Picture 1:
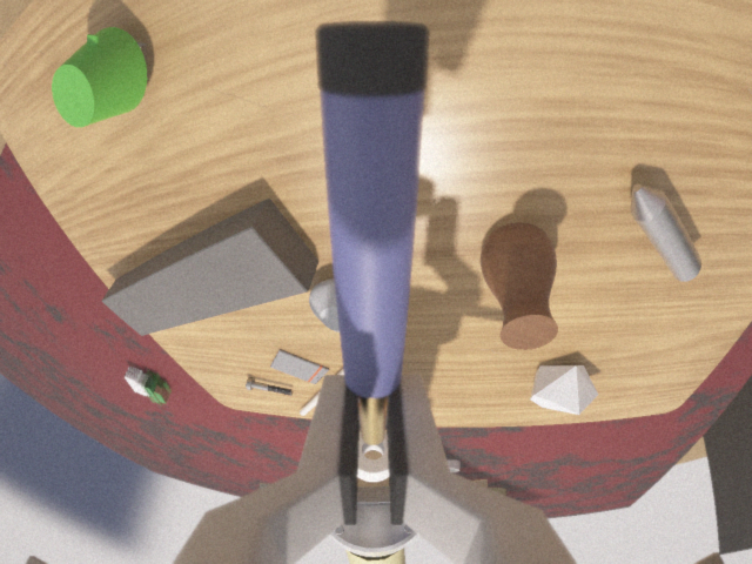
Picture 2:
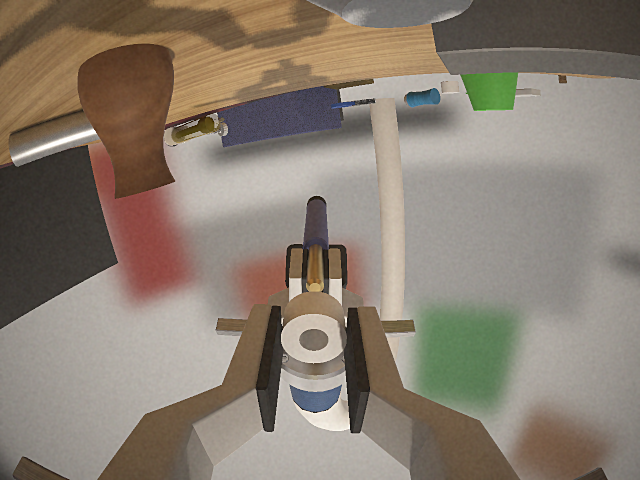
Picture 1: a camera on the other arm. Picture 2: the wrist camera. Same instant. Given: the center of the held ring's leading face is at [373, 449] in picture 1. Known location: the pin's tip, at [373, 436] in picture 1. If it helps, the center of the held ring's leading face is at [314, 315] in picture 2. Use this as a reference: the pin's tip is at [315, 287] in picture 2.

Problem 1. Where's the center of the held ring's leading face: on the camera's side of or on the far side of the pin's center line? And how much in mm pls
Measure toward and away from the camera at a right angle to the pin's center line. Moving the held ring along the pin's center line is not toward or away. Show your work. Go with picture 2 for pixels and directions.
Leading end at [314, 315], pin at [315, 287]
Gap along the axis ≈ 24.3 mm
Pushed straight on, it lands at [315, 274]
Its miss has a component of 13.6 px towards the camera
Scale that way ≈ 2.31 px/mm
Offset = 13.6 / 2.31 = 5.9 mm
=> Camera's side, 5.9 mm

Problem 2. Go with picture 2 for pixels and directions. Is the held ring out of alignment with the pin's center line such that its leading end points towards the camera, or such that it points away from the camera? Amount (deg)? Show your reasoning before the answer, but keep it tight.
Leading end at [314, 315]
10 mm back along its center line: [313, 337]
If it were straight, that would be at [313, 338]
The difference has a component of 0.7 px towards the camera
At about 2.7 px/mm, that's 0.7 / 2.7 = 0.3 mm
Its rear end leans asin(0.3 / 10) = 2° that way, so its leading end points away from the camera
=> Away, 2°
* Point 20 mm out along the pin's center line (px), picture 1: [373, 460]
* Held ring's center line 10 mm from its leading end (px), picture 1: [373, 458]
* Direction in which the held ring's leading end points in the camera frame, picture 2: [-0.01, -0.39, 0.92]
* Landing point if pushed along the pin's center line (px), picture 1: [373, 418]
